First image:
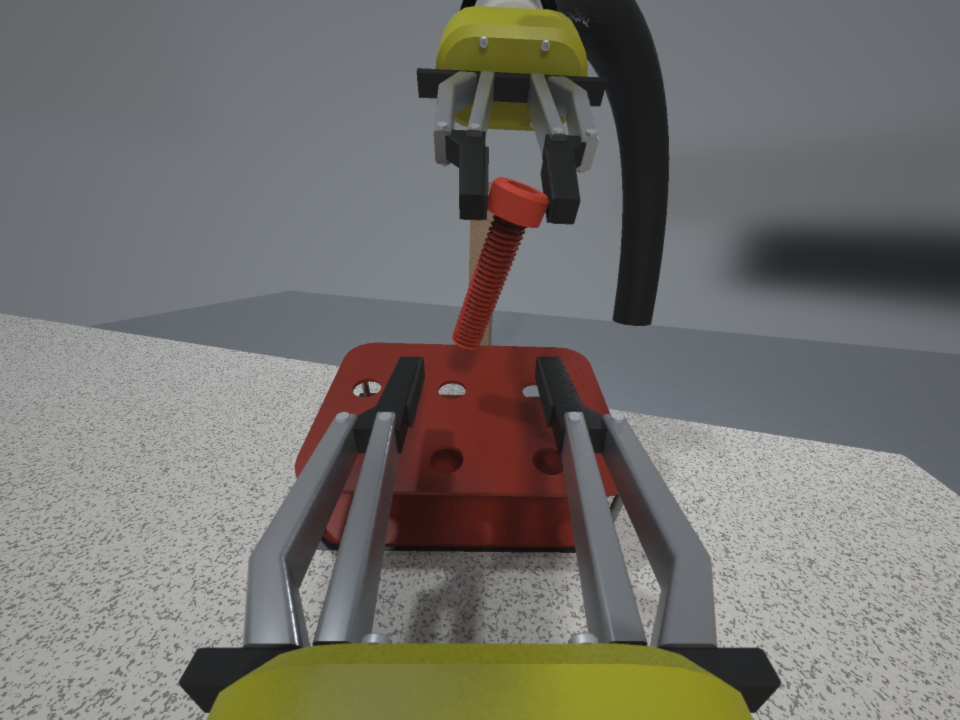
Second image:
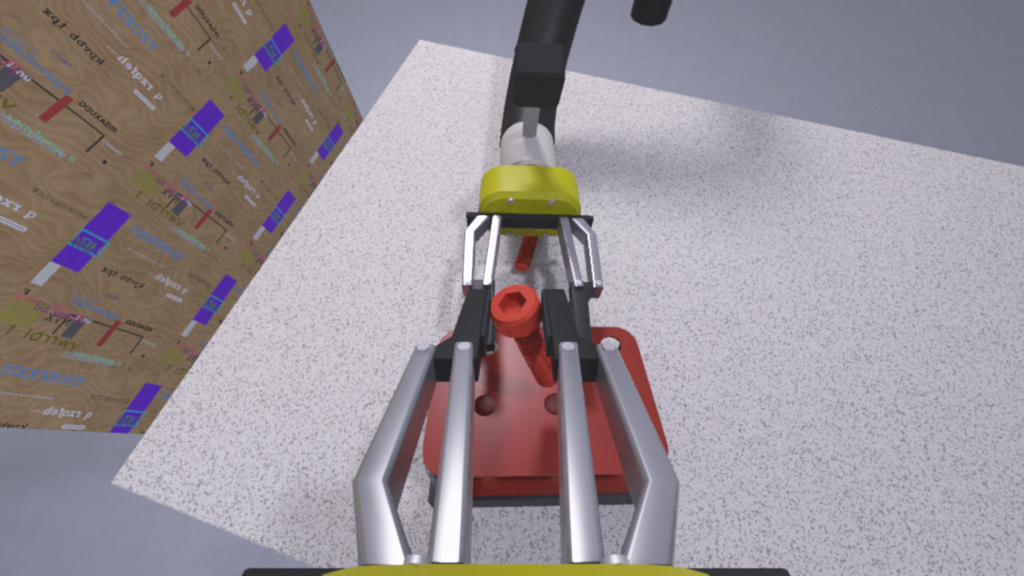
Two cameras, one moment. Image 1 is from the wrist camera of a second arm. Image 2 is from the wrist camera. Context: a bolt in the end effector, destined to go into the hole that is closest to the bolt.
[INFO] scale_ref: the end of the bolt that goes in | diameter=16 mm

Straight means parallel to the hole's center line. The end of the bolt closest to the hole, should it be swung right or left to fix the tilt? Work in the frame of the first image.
It should be swung right.
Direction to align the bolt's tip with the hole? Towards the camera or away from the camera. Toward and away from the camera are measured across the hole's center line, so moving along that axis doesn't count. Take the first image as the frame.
Away
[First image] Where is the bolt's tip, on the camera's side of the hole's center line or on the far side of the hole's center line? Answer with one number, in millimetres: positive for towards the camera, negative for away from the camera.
2
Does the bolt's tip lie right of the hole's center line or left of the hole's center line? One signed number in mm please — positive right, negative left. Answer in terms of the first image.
7
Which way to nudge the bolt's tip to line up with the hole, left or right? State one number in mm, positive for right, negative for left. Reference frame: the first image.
-7
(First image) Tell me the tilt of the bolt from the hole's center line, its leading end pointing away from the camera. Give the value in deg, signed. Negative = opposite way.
-1
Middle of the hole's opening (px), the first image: [452, 389]
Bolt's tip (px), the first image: [465, 341]
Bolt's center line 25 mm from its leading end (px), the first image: [480, 300]
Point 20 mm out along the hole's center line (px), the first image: [451, 362]
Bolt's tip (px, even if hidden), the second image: [548, 376]
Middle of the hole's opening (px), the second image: [555, 403]
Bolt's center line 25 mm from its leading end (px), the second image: [538, 357]
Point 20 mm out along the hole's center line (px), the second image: [557, 390]
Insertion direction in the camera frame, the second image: [0.00, 0.67, 0.74]
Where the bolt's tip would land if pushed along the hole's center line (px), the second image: [544, 401]
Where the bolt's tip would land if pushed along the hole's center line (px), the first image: [464, 391]
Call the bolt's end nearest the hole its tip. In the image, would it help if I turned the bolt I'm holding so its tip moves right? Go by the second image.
No
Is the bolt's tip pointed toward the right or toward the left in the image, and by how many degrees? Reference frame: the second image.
Toward the right, 16°
